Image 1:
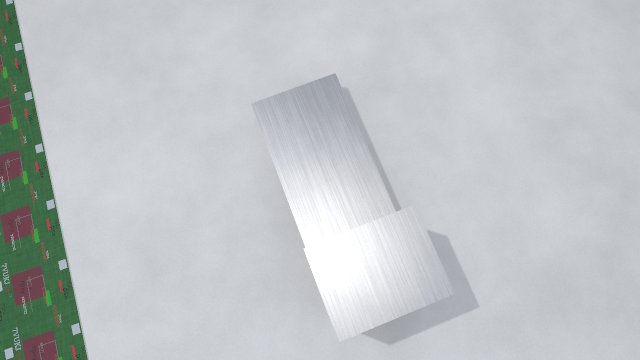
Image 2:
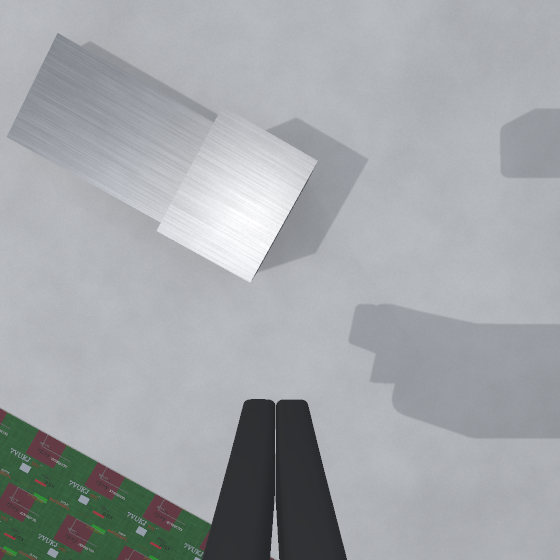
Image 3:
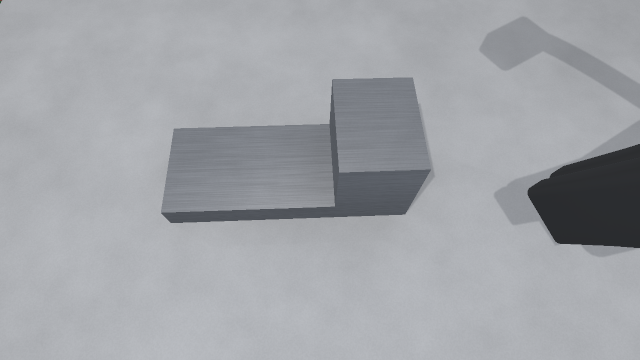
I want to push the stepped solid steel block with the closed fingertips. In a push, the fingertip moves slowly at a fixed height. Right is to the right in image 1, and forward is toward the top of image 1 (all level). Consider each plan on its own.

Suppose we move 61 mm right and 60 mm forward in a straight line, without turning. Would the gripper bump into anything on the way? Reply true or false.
false

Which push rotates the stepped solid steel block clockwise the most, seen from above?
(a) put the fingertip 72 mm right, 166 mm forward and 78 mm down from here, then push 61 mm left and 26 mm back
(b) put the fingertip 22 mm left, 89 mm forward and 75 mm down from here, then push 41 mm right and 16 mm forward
(b)

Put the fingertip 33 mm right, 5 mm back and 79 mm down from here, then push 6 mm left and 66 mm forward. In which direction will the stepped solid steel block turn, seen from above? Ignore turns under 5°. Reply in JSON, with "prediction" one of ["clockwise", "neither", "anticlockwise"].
{"prediction": "neither"}

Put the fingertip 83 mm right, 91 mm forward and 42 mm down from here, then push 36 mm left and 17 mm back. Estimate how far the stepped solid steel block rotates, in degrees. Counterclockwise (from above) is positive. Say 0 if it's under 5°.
-18

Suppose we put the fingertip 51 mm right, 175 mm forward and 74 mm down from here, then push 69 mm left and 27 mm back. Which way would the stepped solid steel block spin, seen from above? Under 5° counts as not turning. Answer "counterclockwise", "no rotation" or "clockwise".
counterclockwise

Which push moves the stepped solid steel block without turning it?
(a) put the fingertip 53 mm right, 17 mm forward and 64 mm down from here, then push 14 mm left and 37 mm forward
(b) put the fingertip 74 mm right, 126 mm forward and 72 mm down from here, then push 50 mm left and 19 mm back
(a)
